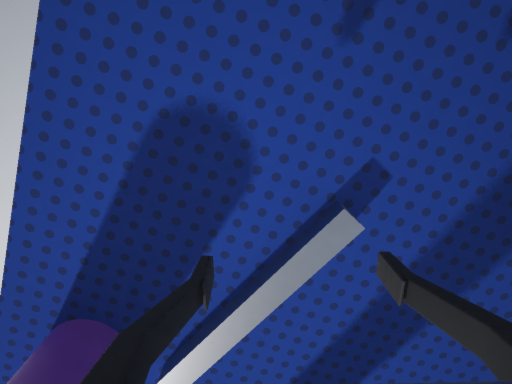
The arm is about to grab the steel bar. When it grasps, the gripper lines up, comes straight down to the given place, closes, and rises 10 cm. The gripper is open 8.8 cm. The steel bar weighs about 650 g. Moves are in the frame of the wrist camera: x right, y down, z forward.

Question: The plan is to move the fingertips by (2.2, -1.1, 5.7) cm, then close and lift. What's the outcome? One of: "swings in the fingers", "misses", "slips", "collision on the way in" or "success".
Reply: swings in the fingers

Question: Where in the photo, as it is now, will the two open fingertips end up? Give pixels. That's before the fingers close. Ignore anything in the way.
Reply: (255, 231) and (374, 228)

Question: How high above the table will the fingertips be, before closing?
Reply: 0.8 cm

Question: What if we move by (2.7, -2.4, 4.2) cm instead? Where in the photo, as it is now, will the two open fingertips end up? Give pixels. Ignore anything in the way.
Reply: (262, 215) and (391, 213)

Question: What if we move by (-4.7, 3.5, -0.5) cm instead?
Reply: (121, 336) and (290, 332)
